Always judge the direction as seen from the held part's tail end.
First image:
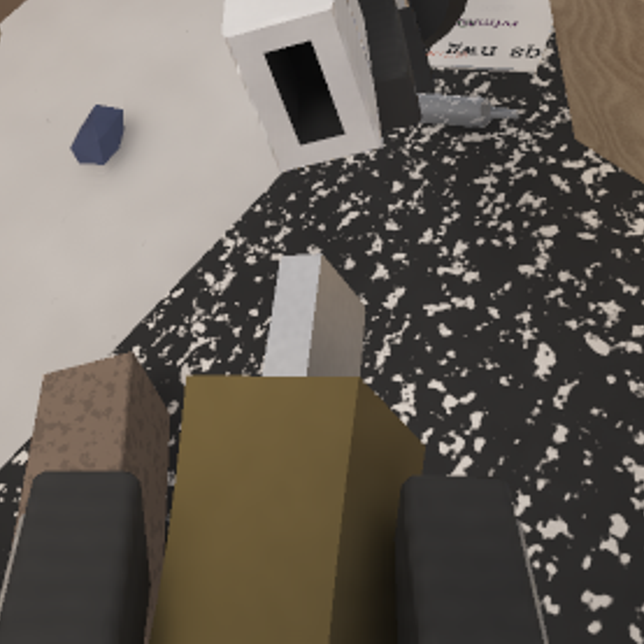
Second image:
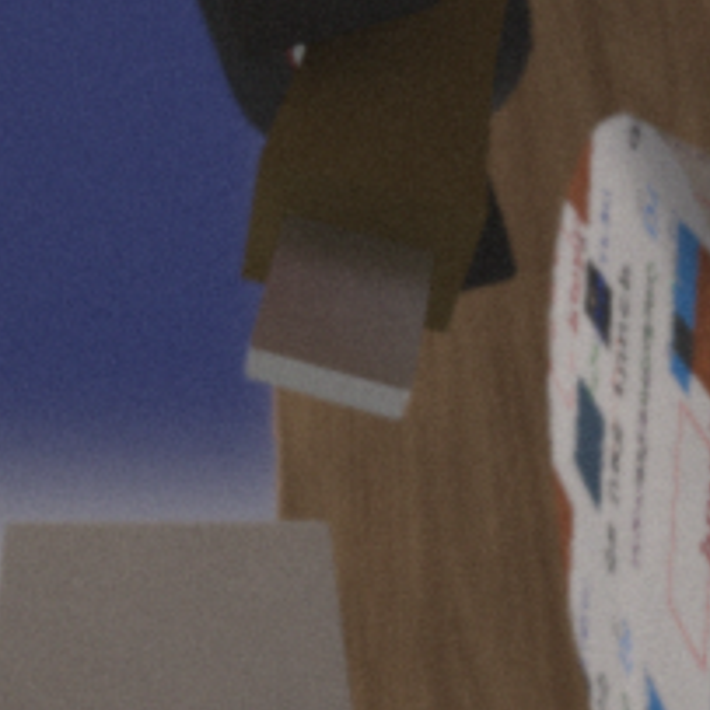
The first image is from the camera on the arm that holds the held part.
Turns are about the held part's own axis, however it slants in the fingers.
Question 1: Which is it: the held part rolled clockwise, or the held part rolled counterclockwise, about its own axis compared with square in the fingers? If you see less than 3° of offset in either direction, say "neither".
counterclockwise
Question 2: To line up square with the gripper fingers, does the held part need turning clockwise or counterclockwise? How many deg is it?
clockwise, 25°
